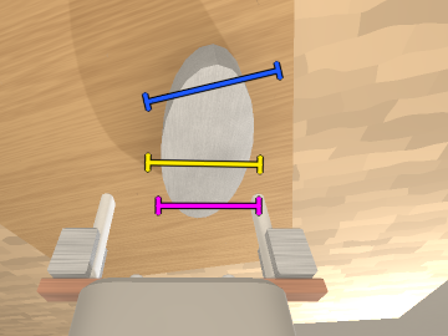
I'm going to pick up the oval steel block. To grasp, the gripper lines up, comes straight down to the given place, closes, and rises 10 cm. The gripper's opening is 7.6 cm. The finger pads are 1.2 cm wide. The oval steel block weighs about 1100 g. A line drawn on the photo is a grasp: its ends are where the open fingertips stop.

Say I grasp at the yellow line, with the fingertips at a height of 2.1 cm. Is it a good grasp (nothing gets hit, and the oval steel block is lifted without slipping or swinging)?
Yes
